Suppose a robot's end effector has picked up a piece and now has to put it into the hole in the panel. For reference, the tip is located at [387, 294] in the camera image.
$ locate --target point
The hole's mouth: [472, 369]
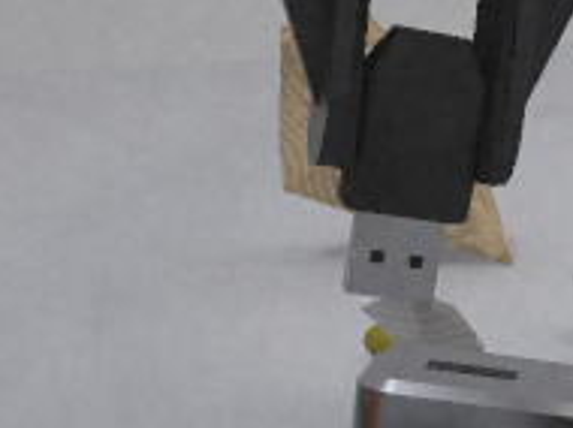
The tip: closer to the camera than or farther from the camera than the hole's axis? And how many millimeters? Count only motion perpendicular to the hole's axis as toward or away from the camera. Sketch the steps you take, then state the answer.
Tip at [387, 294], hole at [472, 369]
Gap along the axis ≈ 8.3 mm
Pushed straight in, it lands at [380, 351]
Its miss has a component of 8.9 px farther from the camera
Scale that way ≈ 1.77 px/mm
Offset = 8.9 / 1.77 = 5.0 mm
=> 5.0 mm farther
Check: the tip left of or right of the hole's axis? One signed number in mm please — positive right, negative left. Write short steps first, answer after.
Tip at [387, 294], hole at [472, 369]
Gap along the axis ≈ 8.3 mm
Pushed straight in, it lands at [380, 351]
Its miss has a component of 93.3 px left
Scale that way ≈ 7.34 px/mm
Offset = 93.3 / 7.34 = 12.7 mm
=> -12.7
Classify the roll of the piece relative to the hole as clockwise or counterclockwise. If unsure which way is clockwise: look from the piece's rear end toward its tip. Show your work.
Across its tip, its midline runs from [343, 289] to [430, 299]
Matched to the hole, that would run from [343, 286] to [430, 303]
So it's rolled about 20° counterclockwise
=> counterclockwise
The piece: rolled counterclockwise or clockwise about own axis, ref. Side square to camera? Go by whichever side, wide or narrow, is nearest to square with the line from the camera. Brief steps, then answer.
Across its tip, its midline runs from [343, 289] to [430, 299]
Square to the camera, that would run from [342, 287] to [430, 301]
So it's rolled about 11° counterclockwise
=> counterclockwise
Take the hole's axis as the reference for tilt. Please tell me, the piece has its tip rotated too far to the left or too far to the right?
Too far to the left.
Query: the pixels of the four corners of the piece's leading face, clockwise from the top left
[341, 285], [427, 295], [432, 303], [345, 293]
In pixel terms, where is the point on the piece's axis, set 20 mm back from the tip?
[411, 156]
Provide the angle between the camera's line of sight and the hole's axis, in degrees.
75
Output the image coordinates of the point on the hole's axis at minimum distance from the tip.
[479, 312]
